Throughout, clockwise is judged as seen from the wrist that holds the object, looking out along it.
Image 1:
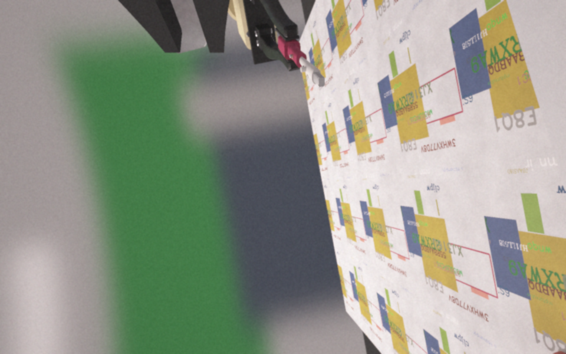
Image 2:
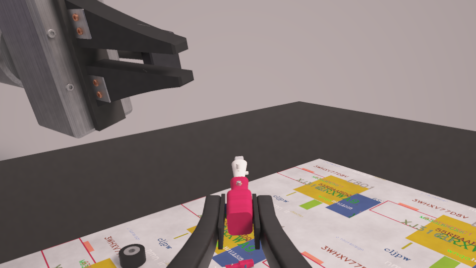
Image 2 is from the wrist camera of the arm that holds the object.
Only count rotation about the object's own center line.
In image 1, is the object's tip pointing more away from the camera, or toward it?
toward
